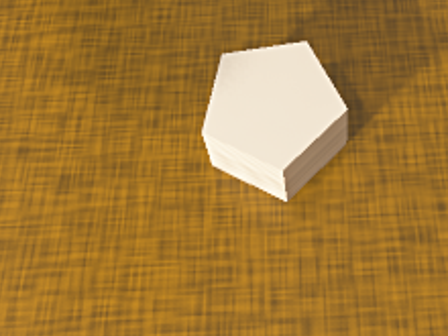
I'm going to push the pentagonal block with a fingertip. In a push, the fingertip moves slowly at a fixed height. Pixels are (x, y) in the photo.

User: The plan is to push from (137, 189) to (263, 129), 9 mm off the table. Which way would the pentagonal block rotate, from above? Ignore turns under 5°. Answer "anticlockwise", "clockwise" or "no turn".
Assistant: no turn
